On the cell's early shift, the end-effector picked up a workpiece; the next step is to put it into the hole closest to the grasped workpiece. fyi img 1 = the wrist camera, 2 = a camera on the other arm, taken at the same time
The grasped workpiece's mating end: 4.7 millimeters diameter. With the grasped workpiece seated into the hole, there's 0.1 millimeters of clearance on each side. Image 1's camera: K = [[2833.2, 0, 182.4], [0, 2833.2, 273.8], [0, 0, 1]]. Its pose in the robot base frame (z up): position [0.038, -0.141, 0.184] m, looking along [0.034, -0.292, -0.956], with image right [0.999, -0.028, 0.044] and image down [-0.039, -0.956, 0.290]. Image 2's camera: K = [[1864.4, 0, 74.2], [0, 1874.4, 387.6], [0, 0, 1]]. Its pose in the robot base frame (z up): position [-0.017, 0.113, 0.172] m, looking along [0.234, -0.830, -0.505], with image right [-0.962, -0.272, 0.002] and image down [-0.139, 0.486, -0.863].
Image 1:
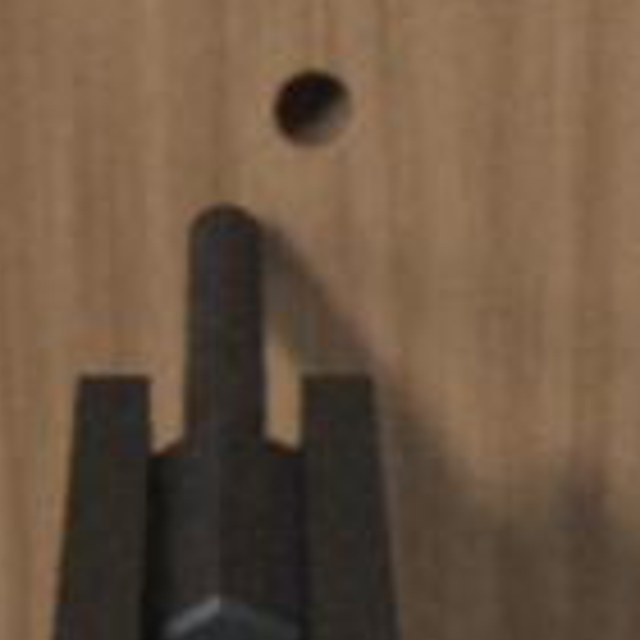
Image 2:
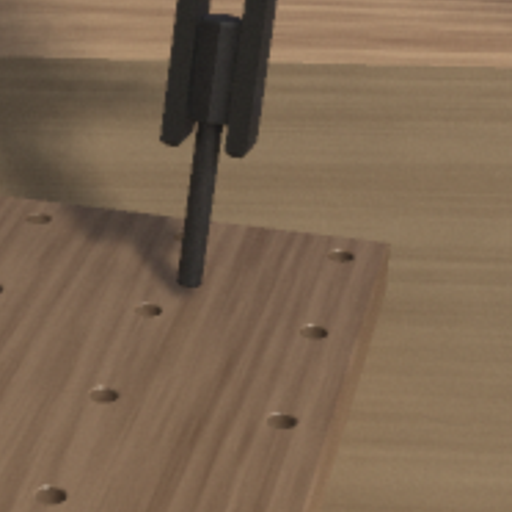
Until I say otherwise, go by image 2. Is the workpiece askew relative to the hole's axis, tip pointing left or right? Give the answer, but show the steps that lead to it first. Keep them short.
Tip at [189, 283]
30 mm back along its center line: [210, 126]
If it were straight, that would be at [194, 132]
The difference has a component of 15.5 px right
At about 5.61 px/mm, that's 15.5 / 5.61 = 2.8 mm
Its back end leans asin(2.8 / 30) = 5° that way, so its tip points left
Answer: left
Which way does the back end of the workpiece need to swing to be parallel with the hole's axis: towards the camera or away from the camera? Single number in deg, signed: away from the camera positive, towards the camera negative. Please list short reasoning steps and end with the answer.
If it were straight, the workpiece would be seen about 63° from end-on
It's seen about 71° from end-on
Its back end leans 71 - 63 = 8° away from the camera, so its tip points towards the camera
Answer: -8
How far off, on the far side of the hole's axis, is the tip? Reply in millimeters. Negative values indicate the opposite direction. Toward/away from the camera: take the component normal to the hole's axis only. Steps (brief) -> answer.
Image 2: tip at [189, 283], hole at [148, 309]
Image 1: tip at [225, 236], hole at [314, 111]
Let g be the gap along the axis, d the offset away from image 2's camera, and s the offset to the right in image 2
s ≈ 7.4 mm
In image 2 it looks 4.9 mm out along the axis: 0.88 g + 0.47 d - 0.01 s = 4.9
In image 1 it looks 5.3 mm out along the axis: 0.25 g + 0.96 d - 0.11 s = 5.3
Solving: g = 2.6 mm, d = 5.7 mm
Answer: 5.7
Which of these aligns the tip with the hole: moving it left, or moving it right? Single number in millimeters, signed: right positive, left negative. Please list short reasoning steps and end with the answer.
Tip at [189, 283], hole at [148, 309]
Gap along the axis ≈ 2.6 mm
Pushed straight in, it lands at [188, 296]
Its miss has a component of 39.9 px right
Scale that way ≈ 5.41 px/mm
Offset = 39.9 / 5.41 = 7.4 mm
Answer: -7.4
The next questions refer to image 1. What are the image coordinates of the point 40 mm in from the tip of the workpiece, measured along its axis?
[225, 574]
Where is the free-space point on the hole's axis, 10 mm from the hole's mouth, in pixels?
[329, 151]
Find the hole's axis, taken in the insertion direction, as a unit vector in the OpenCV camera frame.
[-0.04, -0.29, 0.96]
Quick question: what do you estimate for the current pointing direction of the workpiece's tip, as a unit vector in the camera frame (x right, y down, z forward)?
[0.01, -0.43, 0.90]
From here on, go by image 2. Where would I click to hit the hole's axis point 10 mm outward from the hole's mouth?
[149, 260]
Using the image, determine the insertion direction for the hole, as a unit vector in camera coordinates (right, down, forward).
[0.00, 0.86, 0.51]
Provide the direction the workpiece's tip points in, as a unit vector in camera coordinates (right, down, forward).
[-0.10, 0.92, 0.39]
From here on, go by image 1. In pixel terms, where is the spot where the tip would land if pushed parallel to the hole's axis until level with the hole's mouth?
[222, 225]
